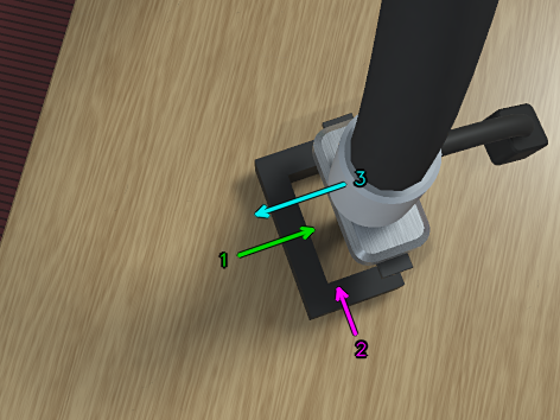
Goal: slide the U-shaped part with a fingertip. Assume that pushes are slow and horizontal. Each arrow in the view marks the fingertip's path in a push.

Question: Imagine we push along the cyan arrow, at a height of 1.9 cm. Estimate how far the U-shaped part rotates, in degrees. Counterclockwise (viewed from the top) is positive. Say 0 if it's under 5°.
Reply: 21

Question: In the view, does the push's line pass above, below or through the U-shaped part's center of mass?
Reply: Above it

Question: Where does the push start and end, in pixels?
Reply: From (344, 184) to (257, 214)
